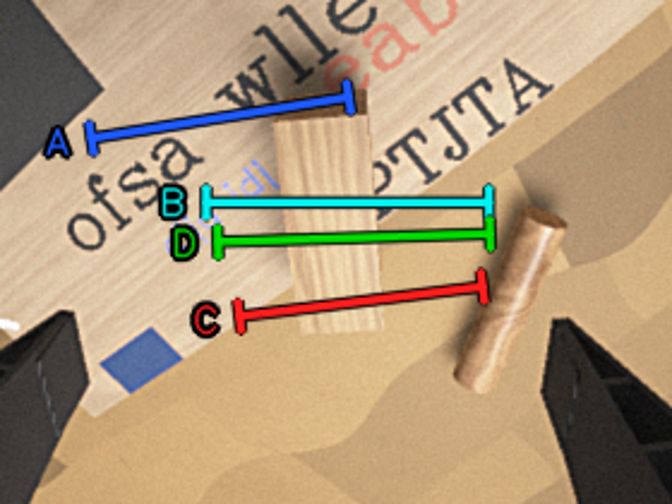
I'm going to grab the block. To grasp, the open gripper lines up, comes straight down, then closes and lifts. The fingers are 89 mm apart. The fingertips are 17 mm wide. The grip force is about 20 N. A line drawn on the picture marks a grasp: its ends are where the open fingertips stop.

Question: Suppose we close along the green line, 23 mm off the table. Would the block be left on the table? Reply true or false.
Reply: false
